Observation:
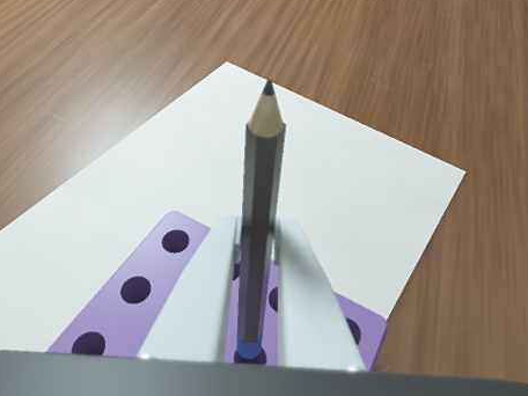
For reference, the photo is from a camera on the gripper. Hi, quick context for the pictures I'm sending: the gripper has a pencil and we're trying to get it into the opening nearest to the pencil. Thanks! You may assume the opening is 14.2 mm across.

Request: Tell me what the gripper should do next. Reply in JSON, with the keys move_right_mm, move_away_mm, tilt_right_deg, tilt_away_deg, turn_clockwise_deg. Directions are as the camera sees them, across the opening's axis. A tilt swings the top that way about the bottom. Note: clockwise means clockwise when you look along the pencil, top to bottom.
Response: {"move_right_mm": 0.8, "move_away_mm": -0.1, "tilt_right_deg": -1, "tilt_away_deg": 0, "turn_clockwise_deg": 0}
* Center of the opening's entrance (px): (250, 358)
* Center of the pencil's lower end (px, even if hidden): (248, 347)
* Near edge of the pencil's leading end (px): (248, 357)
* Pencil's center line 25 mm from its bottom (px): (251, 317)
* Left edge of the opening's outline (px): (233, 357)
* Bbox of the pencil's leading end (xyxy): [238, 337, 258, 357]
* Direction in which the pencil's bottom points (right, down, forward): [-0.04, 0.75, 0.66]
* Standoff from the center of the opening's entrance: 10.9 mm
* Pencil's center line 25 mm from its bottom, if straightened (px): (250, 317)
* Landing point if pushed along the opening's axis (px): (248, 358)
